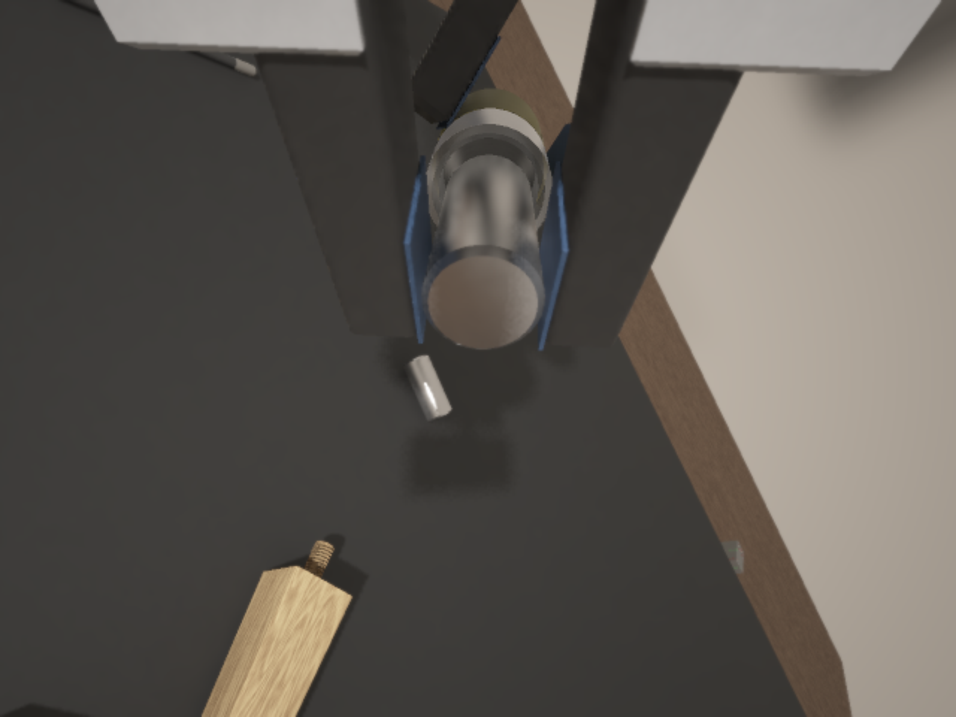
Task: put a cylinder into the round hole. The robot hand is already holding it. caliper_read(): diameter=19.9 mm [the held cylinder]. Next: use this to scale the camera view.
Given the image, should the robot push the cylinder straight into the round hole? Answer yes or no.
Yes. It's lined up and straight, so slide it straight in.

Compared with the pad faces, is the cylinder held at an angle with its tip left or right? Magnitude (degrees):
0 deg

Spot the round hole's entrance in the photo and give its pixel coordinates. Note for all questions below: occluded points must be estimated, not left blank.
(488, 194)

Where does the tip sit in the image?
(488, 198)

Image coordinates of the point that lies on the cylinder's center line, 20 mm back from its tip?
(486, 236)

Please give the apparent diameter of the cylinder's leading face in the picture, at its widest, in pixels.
75 px

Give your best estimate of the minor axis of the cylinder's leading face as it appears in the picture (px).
74 px

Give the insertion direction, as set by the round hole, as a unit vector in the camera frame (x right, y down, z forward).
[0.05, -0.65, 0.76]

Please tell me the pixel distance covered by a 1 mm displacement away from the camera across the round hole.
4.2

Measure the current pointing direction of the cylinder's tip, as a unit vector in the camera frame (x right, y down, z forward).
[0.05, -0.65, 0.75]

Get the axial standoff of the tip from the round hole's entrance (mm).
2.9 mm

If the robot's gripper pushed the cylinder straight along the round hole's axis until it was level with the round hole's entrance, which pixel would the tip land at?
(488, 193)

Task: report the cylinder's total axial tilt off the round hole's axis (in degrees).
0 deg
